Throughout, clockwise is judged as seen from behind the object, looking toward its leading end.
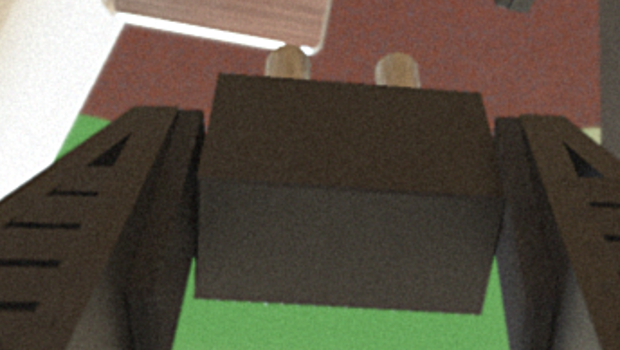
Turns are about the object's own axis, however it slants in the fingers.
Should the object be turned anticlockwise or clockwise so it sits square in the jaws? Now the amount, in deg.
5 degrees anticlockwise
